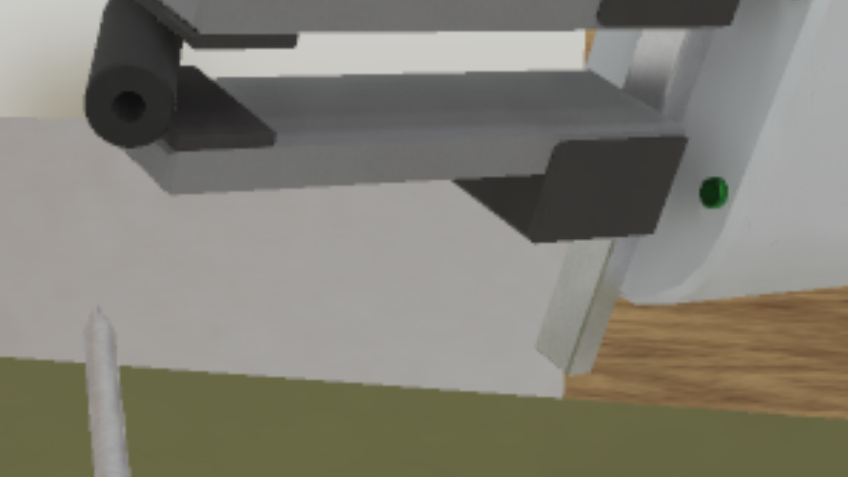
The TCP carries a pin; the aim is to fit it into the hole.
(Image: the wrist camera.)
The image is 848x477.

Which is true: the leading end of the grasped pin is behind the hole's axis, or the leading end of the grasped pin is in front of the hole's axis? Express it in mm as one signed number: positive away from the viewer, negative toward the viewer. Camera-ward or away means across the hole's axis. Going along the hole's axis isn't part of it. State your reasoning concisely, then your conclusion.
Tip at [96, 307], hole at [129, 106]
Gap along the axis ≈ 57.8 mm
Pushed straight in, it lands at [133, 82]
Its miss has a component of 25.2 px toward the viewer
Scale that way ≈ 7.5 px/mm
Offset = 25.2 / 7.5 = 3.4 mm
Final answer: -3.4

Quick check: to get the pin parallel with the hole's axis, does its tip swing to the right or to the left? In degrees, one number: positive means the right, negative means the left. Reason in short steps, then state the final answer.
Tip at [96, 307]
20 mm back along its center line: [107, 426]
If it were straight, that would be at [78, 415]
The difference has a component of 30.5 px to the right
At about 10.97 px/mm, that's 30.5 / 10.97 = 2.8 mm
Its tail end leans asin(2.8 / 20) = 8° that way, so its tip points to the left
Final answer: 8

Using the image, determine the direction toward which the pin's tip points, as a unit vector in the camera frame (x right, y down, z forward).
[-0.06, -0.65, 0.76]

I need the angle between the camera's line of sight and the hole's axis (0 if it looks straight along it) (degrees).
23 degrees

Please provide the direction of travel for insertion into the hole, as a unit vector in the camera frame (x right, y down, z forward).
[0.07, -0.60, 0.80]
